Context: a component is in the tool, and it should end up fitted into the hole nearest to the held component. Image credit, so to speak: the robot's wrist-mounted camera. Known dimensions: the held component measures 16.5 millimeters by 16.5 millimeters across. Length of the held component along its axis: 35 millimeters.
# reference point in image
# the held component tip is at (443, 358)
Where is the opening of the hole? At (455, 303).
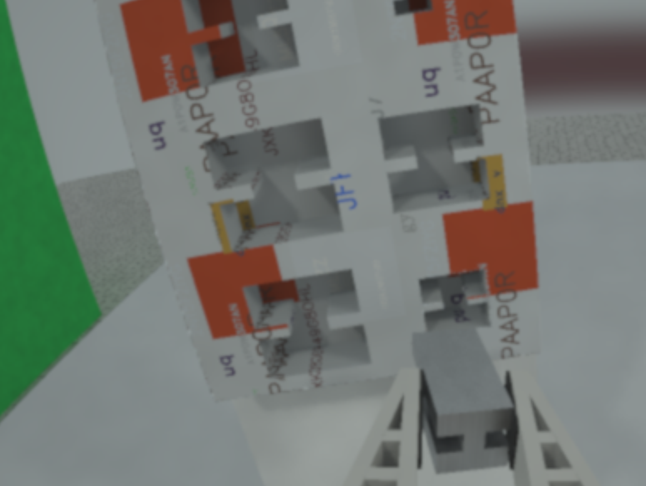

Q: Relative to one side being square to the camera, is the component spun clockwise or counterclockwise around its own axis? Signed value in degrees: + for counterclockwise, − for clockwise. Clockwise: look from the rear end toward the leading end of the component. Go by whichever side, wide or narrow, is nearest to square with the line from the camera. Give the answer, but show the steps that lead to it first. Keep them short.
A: Across its leading end, its midline runs from (412, 360) to (473, 355)
Square to the camera, that would run from (413, 368) to (472, 347)
So it's rolled about 19° clockwise
=> -19

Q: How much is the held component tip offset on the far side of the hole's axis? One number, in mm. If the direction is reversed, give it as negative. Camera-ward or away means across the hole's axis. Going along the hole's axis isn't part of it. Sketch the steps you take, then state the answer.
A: Leading end at (443, 358), hole at (455, 303)
Gap along the axis ≈ 22.0 mm
Pushed straight in, it lands at (436, 317)
Its miss has a component of 9.4 px to the far side
Scale that way ≈ 3.03 px/mm
Offset = 9.4 / 3.03 = 3.1 mm
=> 3.1

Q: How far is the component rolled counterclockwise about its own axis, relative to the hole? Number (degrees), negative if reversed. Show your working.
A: Across its leading end, its midline runs from (412, 360) to (473, 355)
Matched to the hole, that would run from (412, 364) to (473, 351)
So it's rolled about 9° clockwise
=> -9

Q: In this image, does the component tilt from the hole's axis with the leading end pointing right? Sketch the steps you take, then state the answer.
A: Leading end at (443, 358)
30 mm back along its center line: (468, 427)
If it were straight, that would be at (456, 430)
The difference has a component of 13.2 px right
At about 4.51 px/mm, that's 13.2 / 4.51 = 2.9 mm
Its rear end leans asin(2.9 / 30) = 6° that way, so its leading end points left
=> no
